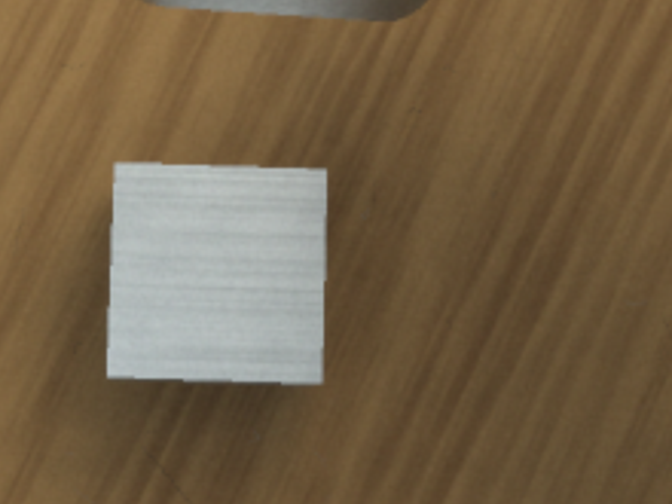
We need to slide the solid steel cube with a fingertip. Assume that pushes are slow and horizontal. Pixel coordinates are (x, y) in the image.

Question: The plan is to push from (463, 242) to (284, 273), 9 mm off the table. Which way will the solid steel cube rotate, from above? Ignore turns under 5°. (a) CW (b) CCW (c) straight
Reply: c
